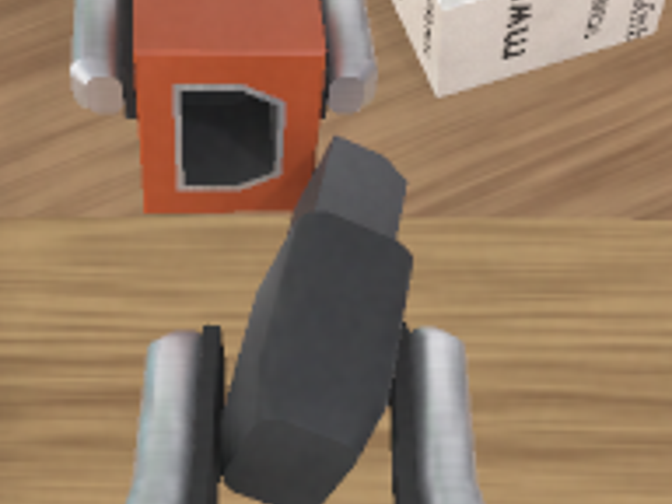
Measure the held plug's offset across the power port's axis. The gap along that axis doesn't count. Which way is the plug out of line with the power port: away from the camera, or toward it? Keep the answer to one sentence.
It is out of line away from the camera.
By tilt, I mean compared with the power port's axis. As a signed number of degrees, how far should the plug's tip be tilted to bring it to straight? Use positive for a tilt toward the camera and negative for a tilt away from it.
+2°
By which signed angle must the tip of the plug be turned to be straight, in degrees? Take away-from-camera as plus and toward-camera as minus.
-2°
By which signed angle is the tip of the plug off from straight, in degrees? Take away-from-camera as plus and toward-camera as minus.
+2°
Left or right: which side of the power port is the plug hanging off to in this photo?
right
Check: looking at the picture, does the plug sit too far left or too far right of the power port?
Too far right
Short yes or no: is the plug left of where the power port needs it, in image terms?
No
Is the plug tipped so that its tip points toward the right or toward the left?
Its tip points toward the right.
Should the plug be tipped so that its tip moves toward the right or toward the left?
Its tip should move toward the left.
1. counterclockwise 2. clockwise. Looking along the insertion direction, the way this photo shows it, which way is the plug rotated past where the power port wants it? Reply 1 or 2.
2
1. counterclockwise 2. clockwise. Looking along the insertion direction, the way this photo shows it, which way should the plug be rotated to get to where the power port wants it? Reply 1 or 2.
1
